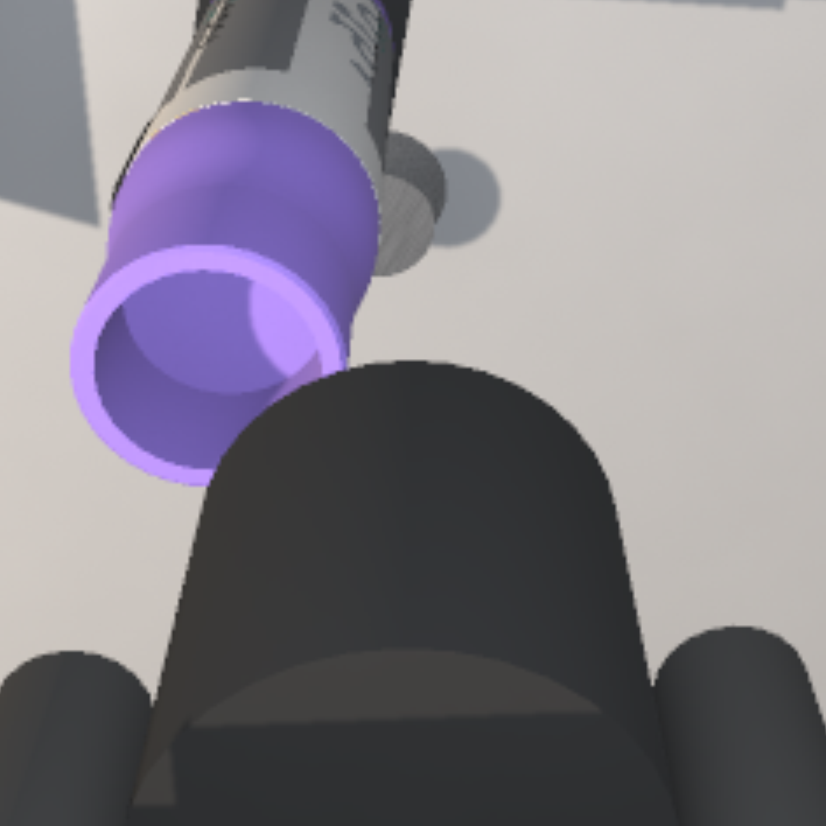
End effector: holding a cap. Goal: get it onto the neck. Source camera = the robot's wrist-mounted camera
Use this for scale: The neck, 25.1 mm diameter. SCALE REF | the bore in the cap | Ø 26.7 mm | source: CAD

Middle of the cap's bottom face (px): [409, 543]
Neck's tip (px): [208, 372]
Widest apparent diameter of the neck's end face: 267 px
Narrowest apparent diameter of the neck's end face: 231 px
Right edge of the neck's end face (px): [340, 389]
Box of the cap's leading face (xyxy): [198, 358, 617, 712]
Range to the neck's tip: 13.7 cm
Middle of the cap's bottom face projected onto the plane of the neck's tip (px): [414, 329]
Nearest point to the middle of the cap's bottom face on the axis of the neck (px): [146, 596]
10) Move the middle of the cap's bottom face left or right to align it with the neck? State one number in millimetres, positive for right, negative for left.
-17.8
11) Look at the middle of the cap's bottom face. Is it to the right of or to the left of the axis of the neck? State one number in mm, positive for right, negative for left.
17.8
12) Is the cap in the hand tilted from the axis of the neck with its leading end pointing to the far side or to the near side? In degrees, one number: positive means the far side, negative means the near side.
0.0
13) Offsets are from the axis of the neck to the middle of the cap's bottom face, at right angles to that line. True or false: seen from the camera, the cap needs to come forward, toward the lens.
False
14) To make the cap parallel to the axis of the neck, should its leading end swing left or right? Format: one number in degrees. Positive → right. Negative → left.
0.0
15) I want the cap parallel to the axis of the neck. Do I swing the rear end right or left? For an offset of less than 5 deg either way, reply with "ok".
ok
